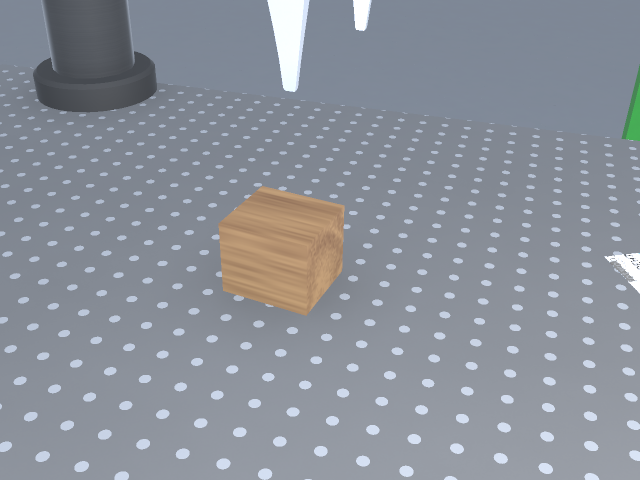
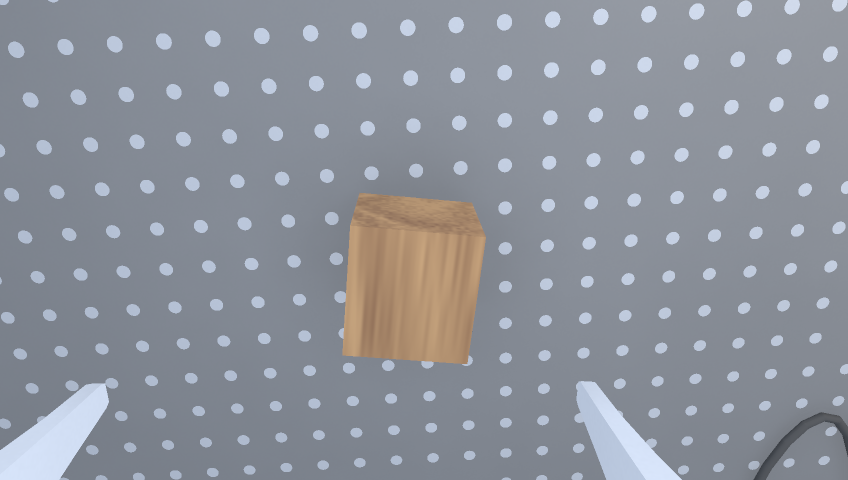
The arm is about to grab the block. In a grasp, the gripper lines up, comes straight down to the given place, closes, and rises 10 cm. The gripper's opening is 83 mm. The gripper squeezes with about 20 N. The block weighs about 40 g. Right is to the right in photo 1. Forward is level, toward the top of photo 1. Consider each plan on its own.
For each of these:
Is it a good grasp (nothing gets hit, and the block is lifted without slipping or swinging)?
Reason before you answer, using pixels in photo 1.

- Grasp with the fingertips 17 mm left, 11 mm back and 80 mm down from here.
Open fingertips: [250, 283] and [319, 195]
Their height above the table: 29 mm
Way in: clear.
The fingers overlap it by 8 mm from their tips.
Width at the pads: 40 mm
Once gripped, the pads press on it about 5° from head-on.
Weight: about 40 g
Center of mass: [283, 248], 4 mm horizontally from the middle of where it's gripped
The pads can hold that.
Answer: Yes

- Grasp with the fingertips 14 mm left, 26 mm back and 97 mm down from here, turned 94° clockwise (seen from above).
Open fingertips: [217, 262] and [382, 307]
Their height above the table: 12 mm
Way in: clear.
The fingers overlap it by 25 mm from their tips.
Width at the pads: 44 mm
Once gripped, the pads press on it head-on.
Weight: about 40 g
Center of mass: [283, 248], 16 mm horizontally from the middle of where it's gripped
The pads can hold that.
Answer: Yes

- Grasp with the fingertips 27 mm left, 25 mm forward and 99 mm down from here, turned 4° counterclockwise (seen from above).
Open fingertips: [243, 273] and [297, 193]
Their height above the table: 10 mm
Way in: a finger hits the block at [245, 224].
Answer: No

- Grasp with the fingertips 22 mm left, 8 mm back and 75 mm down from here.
Open fingertips: [239, 269] and [311, 183]
Their height above the table: 34 mm
Way in: clear.
The fingers overlap it by 3 mm from their tips.
Width at the pads: 40 mm
Once gripped, the pads press on it head-on.
Weight: about 40 g
Center of mass: [283, 248], 1 mm horizontally from the middle of where it's gripped
The pads can hold that.
Answer: Yes

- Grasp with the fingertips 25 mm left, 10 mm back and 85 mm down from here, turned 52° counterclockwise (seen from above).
Open fingertips: [232, 204] and [317, 287]
Their height above the table: 24 mm
Way in: clear.
The fingers overlap it by 13 mm from their tips.
Width at the pads: 53 mm
Once gripped, the pads press on it about 15° from head-on.
Weight: about 40 g
Center of mass: [283, 248], 9 mm horizontally from the middle of where it's gripped
The pads can hold that.
Answer: Yes

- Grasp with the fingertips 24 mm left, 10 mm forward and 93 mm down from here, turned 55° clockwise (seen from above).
Open fingertips: [191, 244] and [357, 225]
Their height above the table: 16 mm
Way in: clear.
The fingers overlap it by 21 mm from their tips.
They meet a corner or a slope.
That's too steep for friction to hold.
Answer: No
